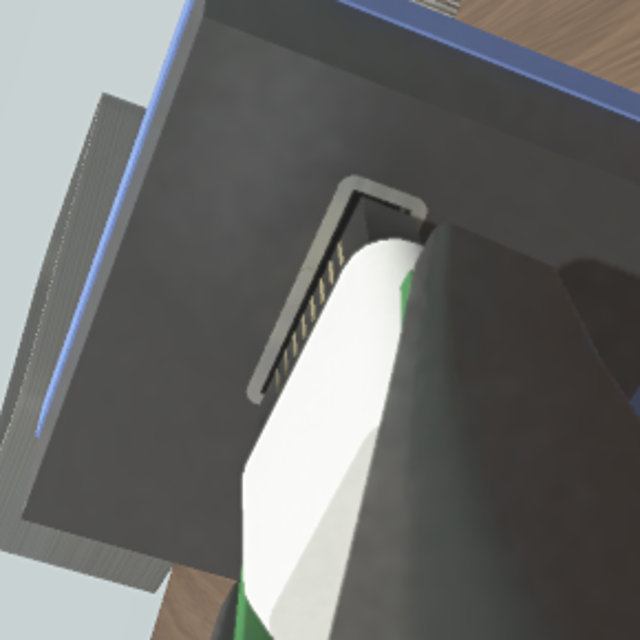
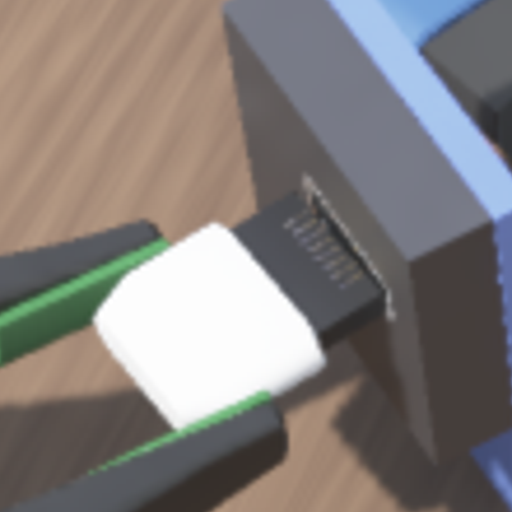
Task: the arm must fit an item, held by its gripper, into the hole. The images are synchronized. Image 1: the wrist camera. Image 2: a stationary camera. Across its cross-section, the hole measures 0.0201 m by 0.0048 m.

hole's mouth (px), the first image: [332, 305]
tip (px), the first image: [334, 314]
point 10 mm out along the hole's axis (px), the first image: [333, 380]
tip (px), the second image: [340, 250]
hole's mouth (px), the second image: [348, 246]
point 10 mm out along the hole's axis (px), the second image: [277, 281]
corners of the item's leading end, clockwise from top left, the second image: [294, 189], [384, 291], [386, 312], [297, 210]
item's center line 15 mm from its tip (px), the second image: [239, 312]
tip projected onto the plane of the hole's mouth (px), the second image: [348, 246]
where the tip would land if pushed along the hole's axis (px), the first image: [334, 306]
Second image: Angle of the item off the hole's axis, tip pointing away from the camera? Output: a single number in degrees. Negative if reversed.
+2.6
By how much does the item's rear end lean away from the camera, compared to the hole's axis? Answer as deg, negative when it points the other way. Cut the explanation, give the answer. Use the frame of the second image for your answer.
-2.6
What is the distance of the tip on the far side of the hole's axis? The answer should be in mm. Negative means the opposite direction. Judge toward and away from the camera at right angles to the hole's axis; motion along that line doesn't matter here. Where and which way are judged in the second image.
+0.1
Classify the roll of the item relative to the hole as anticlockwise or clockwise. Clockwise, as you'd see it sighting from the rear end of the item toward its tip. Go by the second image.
clockwise
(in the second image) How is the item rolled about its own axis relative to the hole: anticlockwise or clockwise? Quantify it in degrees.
clockwise, 2.5 degrees
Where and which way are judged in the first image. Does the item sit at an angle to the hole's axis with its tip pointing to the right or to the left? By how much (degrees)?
left, 2.9 degrees
